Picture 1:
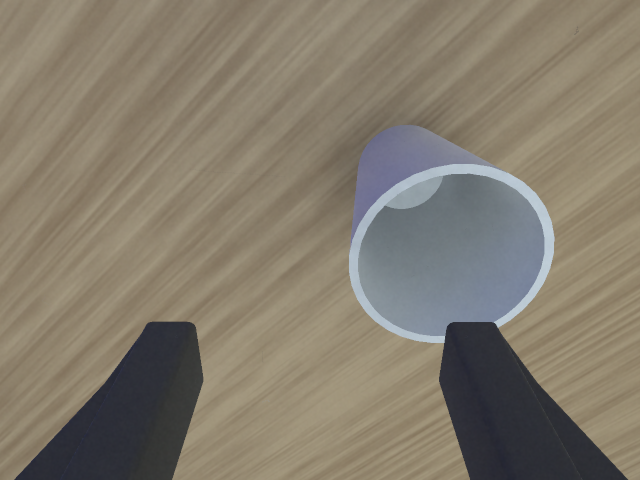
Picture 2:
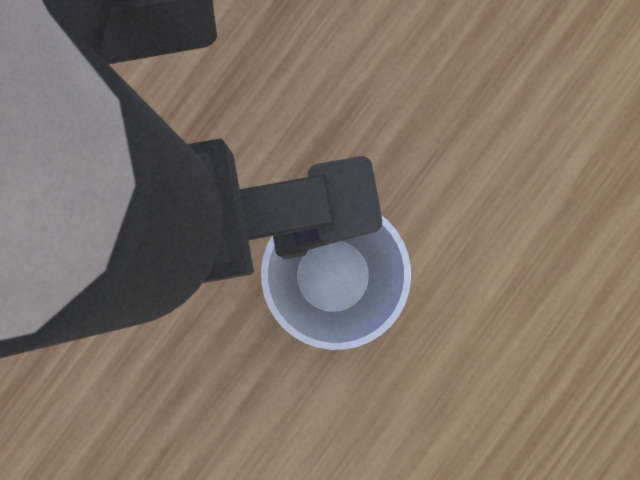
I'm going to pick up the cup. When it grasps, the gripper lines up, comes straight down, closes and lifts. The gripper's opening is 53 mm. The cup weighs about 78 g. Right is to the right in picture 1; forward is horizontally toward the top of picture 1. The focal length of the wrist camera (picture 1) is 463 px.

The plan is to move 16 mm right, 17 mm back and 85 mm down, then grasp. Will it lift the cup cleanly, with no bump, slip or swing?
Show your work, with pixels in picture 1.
Open fingertips: (294, 245) and (427, 245)
Their height above the table: 102 mm
Way in: clear.
The fingers overlap it by 11 mm from their tips.
Width at the pads: 5 mm
Once gripped, the pads press on it about 5° from head-on.
Weight: about 78 g
Center of mass: (420, 204), 36 mm horizontally from the middle of where it's gripped
The pads can hold that.
Answer: Yes.
